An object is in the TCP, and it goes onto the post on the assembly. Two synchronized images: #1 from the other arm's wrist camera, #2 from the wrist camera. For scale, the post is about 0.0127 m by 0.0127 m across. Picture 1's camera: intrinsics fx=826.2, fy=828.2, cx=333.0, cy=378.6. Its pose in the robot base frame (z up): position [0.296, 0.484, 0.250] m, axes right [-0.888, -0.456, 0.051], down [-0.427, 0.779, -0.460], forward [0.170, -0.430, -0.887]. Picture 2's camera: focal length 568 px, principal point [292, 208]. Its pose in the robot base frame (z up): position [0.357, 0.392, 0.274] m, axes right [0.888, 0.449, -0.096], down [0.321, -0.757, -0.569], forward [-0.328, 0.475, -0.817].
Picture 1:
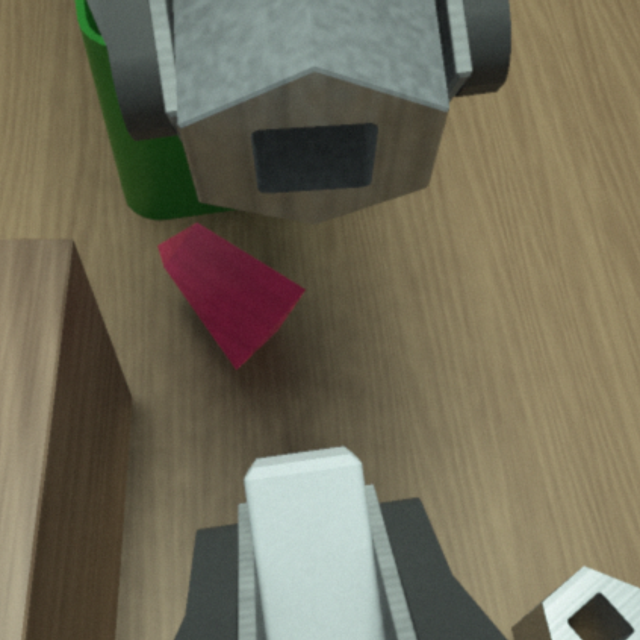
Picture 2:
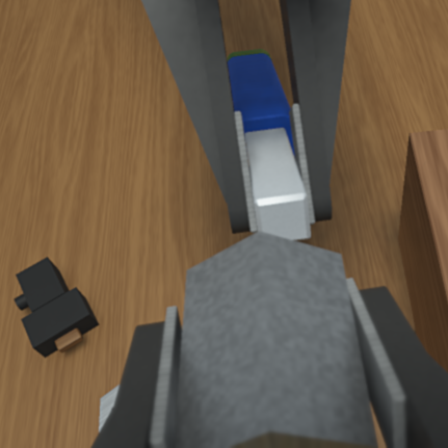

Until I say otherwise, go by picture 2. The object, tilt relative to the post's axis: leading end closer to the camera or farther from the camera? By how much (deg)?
16° closer

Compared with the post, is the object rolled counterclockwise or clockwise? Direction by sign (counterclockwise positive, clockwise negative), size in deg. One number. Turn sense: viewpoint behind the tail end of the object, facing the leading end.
0

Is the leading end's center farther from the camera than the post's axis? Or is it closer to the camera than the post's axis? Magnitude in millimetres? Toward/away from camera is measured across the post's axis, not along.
4.5 mm closer

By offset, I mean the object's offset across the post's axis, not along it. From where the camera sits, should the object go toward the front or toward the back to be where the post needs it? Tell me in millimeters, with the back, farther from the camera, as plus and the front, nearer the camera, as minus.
+4.5 mm

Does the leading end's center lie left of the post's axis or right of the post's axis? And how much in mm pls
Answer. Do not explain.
5.6 mm left

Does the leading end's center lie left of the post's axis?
Yes

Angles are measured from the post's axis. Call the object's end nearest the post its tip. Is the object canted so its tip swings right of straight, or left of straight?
Right

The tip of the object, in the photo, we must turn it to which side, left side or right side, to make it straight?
left
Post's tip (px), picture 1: [301, 456]
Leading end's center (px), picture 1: [314, 160]
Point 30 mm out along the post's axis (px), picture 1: [264, 193]
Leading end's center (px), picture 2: [268, 288]
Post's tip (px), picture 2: [283, 222]
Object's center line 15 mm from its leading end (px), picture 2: [272, 360]
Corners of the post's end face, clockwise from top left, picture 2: [258, 205], [303, 199], [307, 238], [263, 244]
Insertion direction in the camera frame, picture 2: [-0.12, -0.45, 0.88]
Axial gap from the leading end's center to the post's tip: 31.9 mm
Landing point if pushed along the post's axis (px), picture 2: [256, 210]
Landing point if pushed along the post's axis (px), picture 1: [354, 452]
